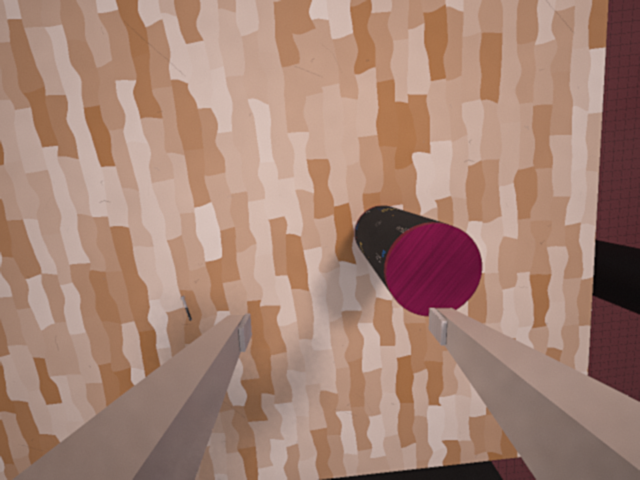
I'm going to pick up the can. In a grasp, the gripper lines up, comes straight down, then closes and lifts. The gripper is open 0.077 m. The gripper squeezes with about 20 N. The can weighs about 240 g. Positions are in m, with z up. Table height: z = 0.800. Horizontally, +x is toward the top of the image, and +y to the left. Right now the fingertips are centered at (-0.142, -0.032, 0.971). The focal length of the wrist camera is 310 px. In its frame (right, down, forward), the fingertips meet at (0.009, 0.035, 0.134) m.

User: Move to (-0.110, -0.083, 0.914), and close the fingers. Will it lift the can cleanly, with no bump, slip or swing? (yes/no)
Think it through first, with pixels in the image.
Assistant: Open fingertips: (353, 230) and (481, 227)
Their height above the table: 0.114 m
Way in: clear.
The fingers overlap it by 0.020 m from their tips.
They meet a corner or a slope.
That's too steep for friction to hold.
Answer: no

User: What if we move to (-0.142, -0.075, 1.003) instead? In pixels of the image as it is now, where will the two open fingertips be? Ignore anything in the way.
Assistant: (361, 367) and (590, 359)

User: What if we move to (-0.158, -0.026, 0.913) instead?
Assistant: (260, 307) and (384, 303)

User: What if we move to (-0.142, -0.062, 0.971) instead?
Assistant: (322, 323) and (498, 317)

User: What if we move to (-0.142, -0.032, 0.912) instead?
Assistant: (269, 281) and (394, 278)

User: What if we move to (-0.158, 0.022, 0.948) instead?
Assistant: (156, 334) and (306, 329)

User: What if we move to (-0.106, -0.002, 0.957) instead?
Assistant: (187, 237) and (356, 233)

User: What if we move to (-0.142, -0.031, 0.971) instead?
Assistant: (249, 324) and (427, 318)

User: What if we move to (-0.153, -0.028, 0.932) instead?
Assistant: (259, 311) and (395, 307)
